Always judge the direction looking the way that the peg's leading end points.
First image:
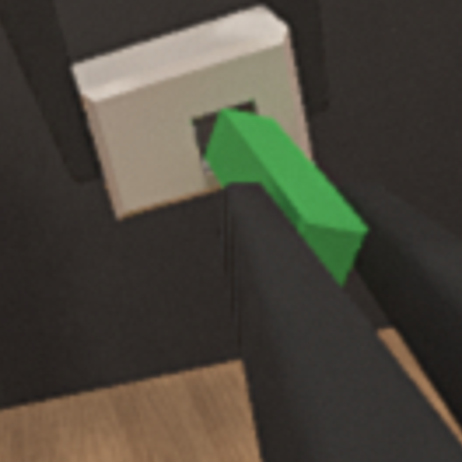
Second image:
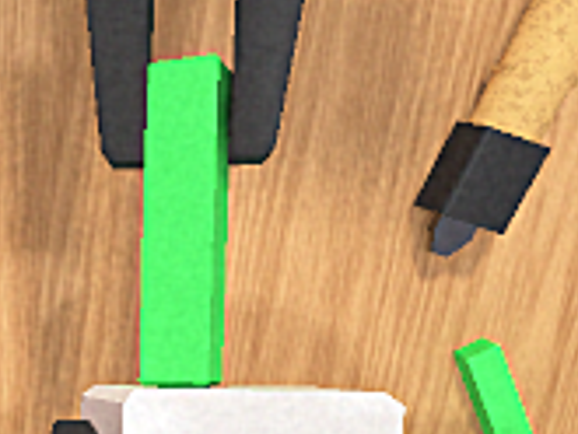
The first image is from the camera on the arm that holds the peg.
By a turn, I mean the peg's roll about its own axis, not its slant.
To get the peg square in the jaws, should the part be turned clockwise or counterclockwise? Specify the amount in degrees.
12° counterclockwise
